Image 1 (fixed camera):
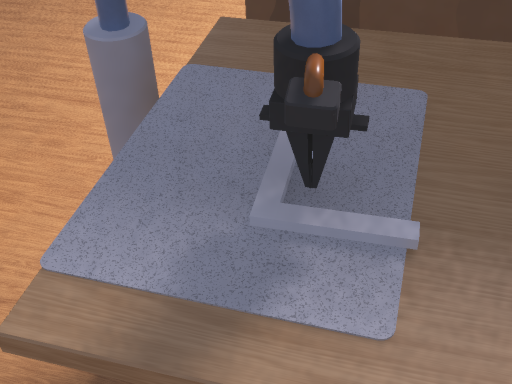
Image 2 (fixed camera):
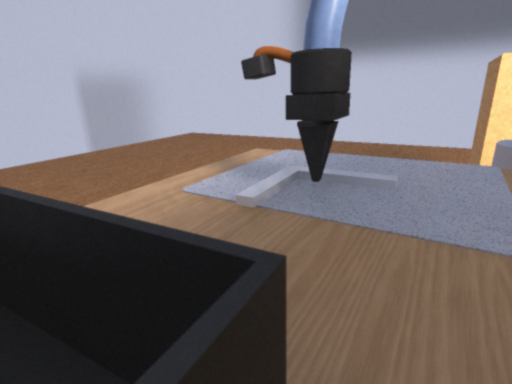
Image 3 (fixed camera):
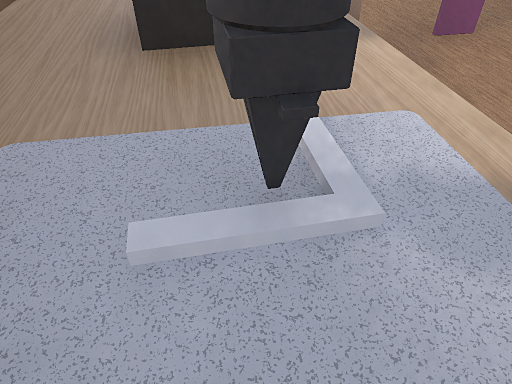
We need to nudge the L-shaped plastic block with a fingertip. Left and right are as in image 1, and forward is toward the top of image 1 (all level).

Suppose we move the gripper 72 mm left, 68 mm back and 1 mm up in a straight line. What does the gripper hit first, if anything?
The L-shaped plastic block
